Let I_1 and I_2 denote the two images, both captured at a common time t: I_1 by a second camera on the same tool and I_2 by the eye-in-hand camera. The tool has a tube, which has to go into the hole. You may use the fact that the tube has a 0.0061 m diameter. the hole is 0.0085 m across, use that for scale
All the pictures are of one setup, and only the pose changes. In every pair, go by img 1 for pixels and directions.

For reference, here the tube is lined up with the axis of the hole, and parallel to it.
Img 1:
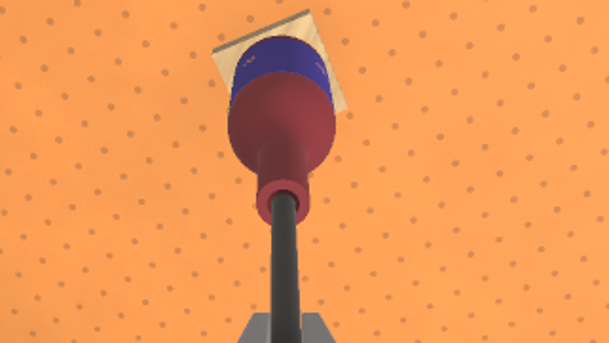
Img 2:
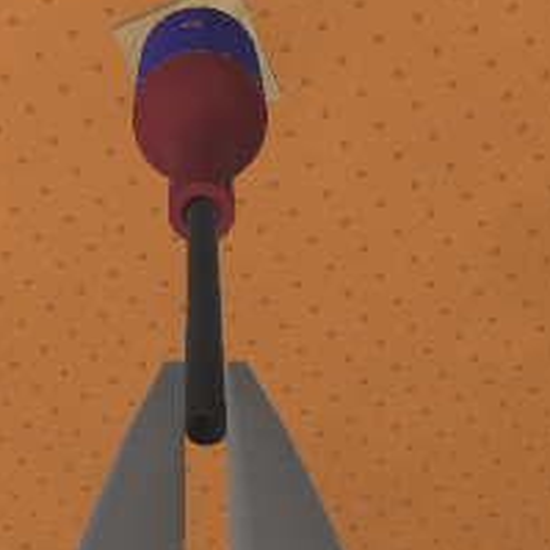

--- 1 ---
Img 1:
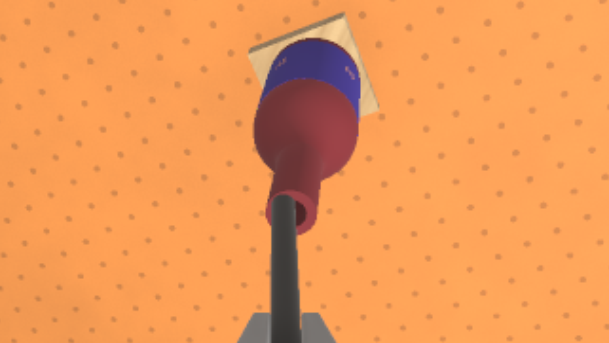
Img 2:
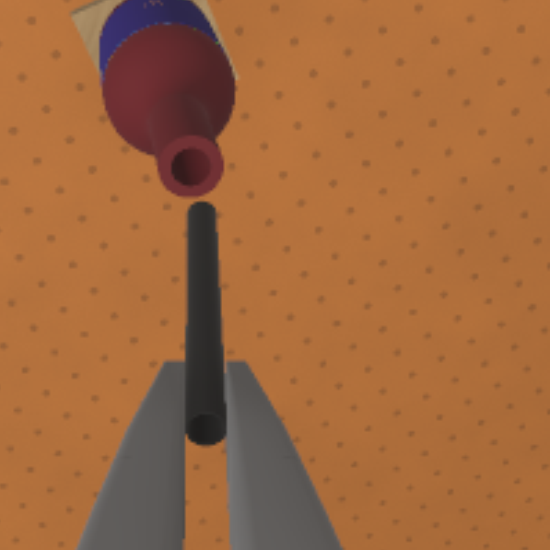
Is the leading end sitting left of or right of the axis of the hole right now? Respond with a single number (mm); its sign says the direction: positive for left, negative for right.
+2.5

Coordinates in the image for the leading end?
(283, 204)

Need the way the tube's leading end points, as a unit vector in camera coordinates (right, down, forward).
[0.00, -0.46, 0.89]

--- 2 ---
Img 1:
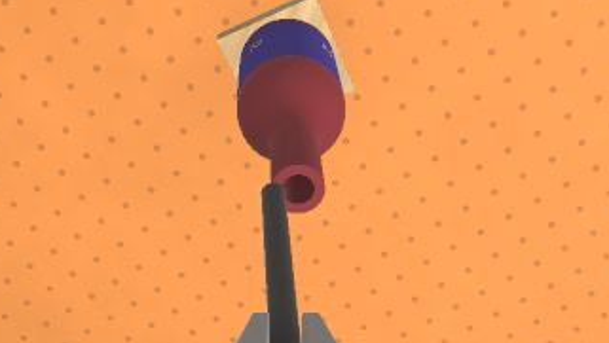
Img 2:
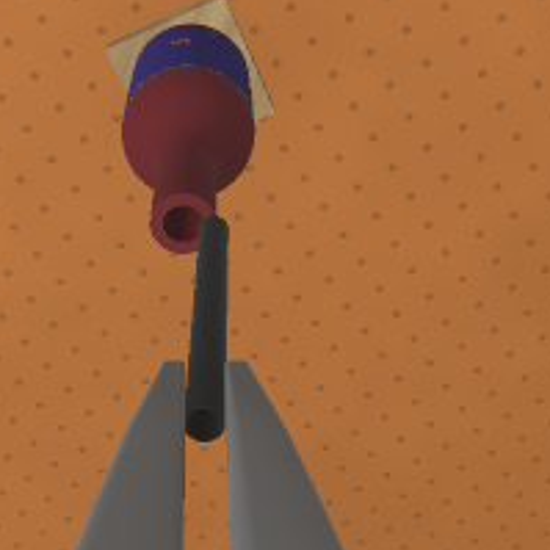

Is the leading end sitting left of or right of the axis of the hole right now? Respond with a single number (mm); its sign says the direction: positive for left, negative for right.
+6.4

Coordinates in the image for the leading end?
(273, 193)

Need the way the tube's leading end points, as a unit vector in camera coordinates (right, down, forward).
[-0.04, -0.51, 0.86]

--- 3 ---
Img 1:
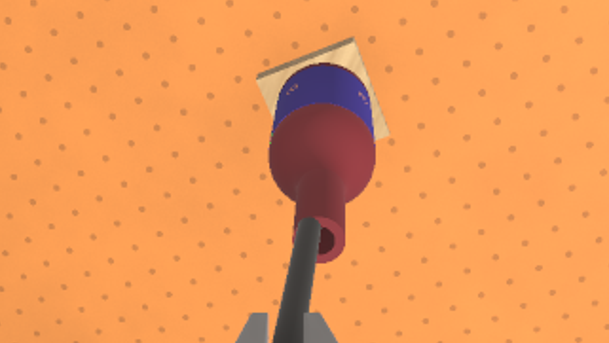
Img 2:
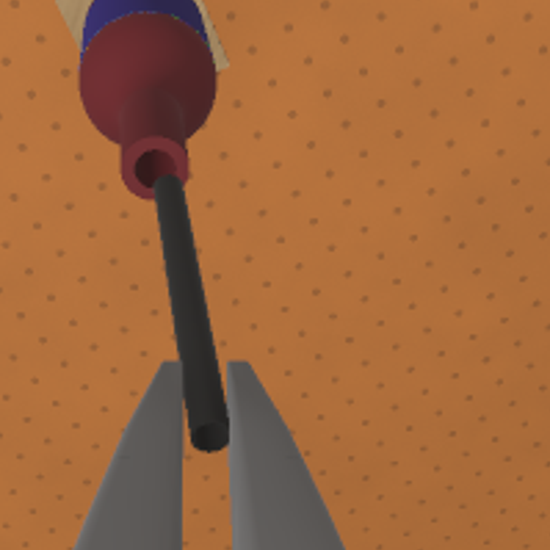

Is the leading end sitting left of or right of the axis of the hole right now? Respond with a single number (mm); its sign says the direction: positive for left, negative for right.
+2.7

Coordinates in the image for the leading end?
(309, 228)

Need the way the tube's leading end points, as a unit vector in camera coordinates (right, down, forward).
[0.10, -0.36, 0.93]
